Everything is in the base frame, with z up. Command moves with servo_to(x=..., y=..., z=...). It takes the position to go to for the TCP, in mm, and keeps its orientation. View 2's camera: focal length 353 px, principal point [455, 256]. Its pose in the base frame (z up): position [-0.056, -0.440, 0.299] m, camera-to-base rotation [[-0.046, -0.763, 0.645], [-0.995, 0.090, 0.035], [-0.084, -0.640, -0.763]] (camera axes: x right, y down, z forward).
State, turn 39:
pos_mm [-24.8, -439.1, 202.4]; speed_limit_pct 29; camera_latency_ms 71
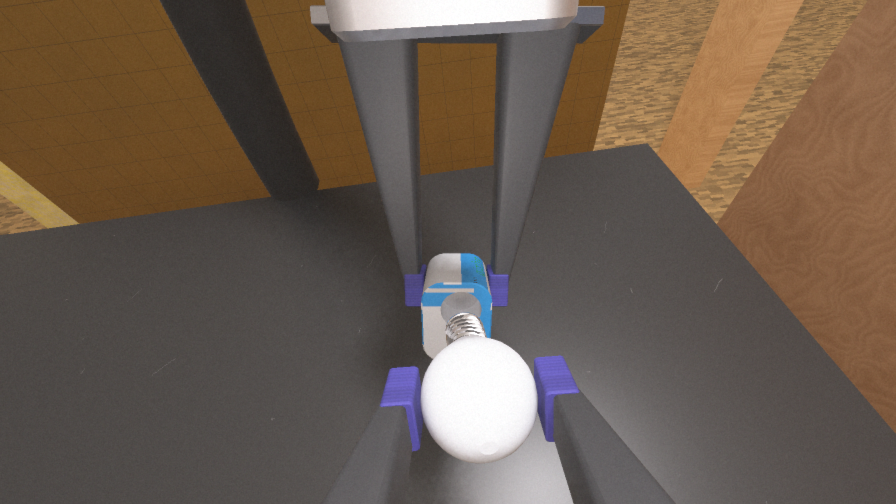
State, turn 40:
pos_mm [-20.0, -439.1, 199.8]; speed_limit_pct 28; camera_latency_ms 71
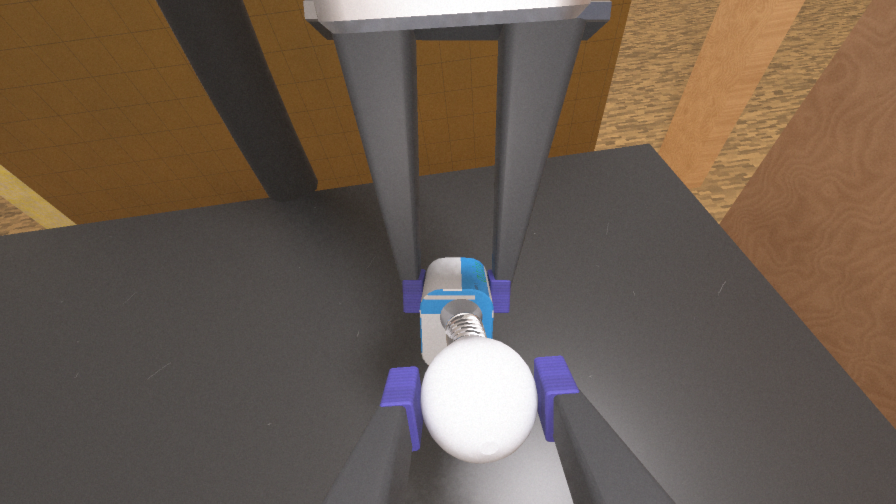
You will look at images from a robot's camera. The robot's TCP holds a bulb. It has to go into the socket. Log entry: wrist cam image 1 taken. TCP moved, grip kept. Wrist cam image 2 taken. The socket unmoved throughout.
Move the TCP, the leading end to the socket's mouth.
servo_to(x=-16.5, y=-438.4, z=200.9)

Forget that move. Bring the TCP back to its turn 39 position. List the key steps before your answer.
Now at [-20.0, -439.1, 199.8]
Move by [-4.8, 0.0, 2.6]
x: -20.0 - 4.8 = -24.8
y: -439.1 + 0.0 = -439.1
z: 199.8 + 2.6 = 202.4
Answer: servo_to(x=-24.8, y=-439.1, z=202.4)
